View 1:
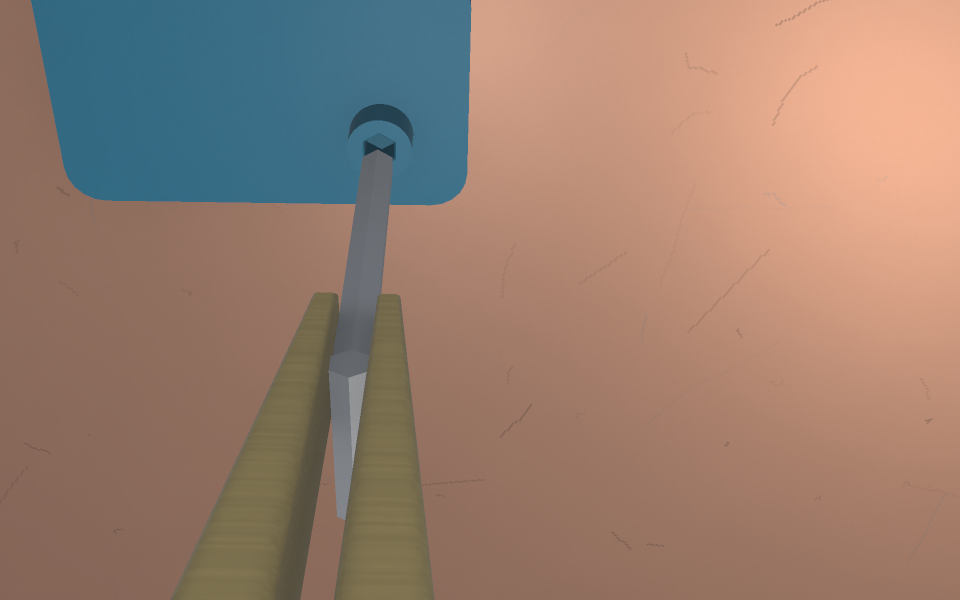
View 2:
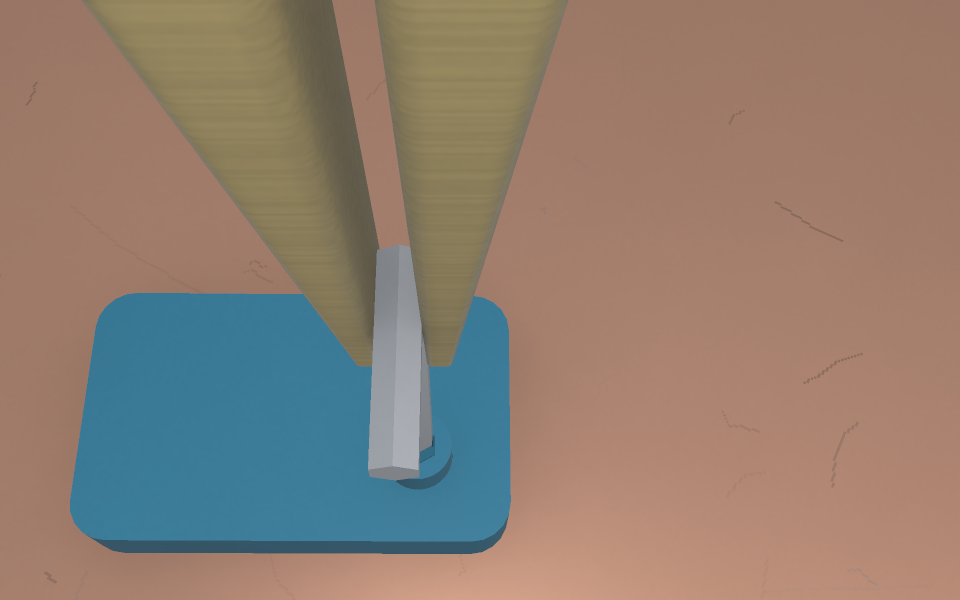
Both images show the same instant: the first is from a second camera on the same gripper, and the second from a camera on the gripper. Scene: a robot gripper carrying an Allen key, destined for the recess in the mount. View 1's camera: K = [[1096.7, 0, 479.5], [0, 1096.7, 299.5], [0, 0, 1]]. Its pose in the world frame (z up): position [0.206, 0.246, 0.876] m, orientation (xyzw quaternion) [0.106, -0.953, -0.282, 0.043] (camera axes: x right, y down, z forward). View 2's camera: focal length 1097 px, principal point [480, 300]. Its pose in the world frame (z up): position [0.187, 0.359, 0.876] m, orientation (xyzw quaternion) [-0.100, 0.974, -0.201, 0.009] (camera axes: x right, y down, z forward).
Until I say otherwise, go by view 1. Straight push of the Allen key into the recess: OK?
Yes. It's lined up and straight, so push it straight in.

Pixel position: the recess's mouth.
[379, 150]

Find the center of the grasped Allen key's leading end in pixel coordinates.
[377, 164]

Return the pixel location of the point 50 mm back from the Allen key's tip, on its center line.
[353, 365]

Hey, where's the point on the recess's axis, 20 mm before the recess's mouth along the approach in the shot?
[371, 214]

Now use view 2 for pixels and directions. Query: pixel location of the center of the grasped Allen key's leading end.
[416, 436]

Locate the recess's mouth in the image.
[417, 445]

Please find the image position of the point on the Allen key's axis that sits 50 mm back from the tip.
[401, 292]

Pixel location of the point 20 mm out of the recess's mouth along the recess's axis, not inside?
[412, 401]

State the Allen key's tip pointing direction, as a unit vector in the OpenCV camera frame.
[-0.02, 0.39, 0.92]

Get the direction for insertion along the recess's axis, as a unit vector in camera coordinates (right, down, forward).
[-0.02, 0.39, 0.92]

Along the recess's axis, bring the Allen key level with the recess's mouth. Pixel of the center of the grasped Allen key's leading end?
[417, 445]

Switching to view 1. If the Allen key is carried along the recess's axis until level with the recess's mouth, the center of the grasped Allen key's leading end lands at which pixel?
[379, 150]
